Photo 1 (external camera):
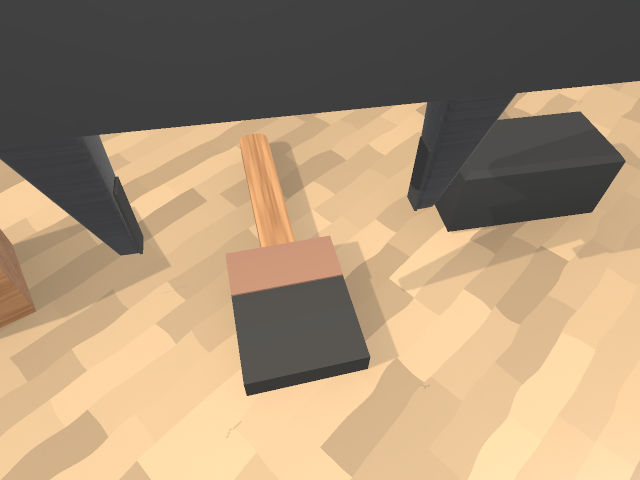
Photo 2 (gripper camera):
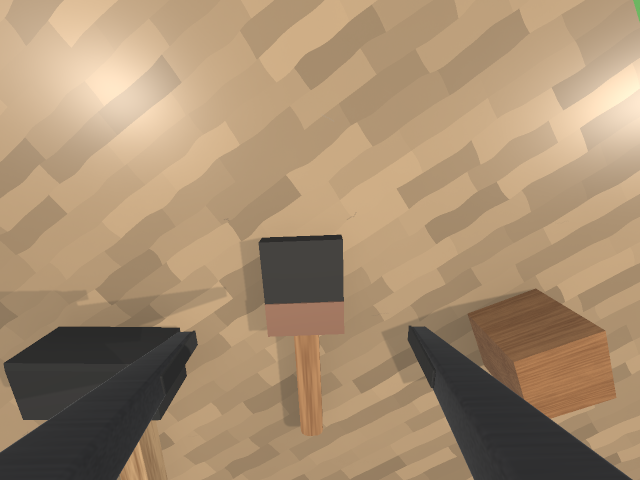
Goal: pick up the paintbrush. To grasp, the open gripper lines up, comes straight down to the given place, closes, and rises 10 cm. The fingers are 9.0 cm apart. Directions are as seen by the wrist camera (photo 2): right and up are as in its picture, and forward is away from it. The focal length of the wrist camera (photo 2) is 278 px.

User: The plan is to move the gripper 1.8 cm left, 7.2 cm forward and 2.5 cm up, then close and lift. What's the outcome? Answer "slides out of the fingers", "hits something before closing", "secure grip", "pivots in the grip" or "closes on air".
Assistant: secure grip
